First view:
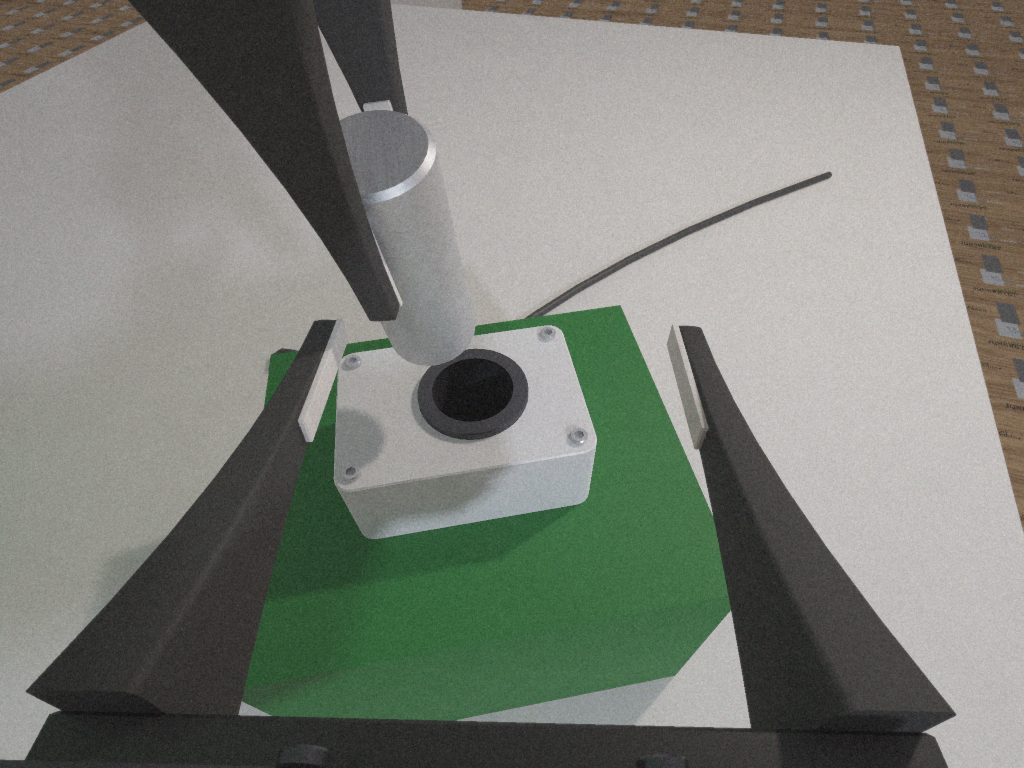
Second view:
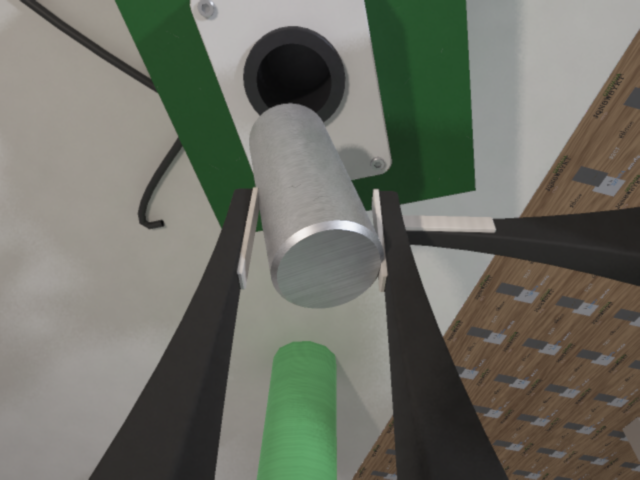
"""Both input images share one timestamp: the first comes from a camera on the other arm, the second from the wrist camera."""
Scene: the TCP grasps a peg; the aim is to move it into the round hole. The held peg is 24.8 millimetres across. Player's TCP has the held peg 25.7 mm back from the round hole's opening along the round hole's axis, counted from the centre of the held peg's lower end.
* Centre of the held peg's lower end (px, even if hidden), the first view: (433, 330)
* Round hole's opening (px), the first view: (472, 388)
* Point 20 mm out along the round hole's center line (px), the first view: (467, 345)
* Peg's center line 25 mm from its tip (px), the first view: (413, 275)
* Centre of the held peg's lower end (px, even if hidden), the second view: (288, 140)
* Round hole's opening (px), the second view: (294, 83)
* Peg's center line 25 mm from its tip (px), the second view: (300, 180)
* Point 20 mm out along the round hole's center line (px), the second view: (289, 104)
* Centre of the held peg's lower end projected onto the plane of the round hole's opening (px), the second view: (293, 109)
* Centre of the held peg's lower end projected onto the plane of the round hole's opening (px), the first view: (444, 386)
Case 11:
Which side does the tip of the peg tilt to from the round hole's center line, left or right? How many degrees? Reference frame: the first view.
Right, 4°
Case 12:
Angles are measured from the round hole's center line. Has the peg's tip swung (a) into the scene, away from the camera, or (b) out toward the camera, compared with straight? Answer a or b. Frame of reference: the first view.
a
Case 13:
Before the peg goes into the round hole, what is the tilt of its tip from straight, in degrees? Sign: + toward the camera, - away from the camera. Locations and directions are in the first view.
-12°
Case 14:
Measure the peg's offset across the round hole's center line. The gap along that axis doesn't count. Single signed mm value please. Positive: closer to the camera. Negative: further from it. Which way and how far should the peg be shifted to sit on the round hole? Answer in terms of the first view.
3
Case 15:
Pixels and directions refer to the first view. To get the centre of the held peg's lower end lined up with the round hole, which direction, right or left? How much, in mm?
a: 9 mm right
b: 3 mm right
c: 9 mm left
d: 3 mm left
a
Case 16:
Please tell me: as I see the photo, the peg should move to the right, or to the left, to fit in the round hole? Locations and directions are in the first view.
To the right
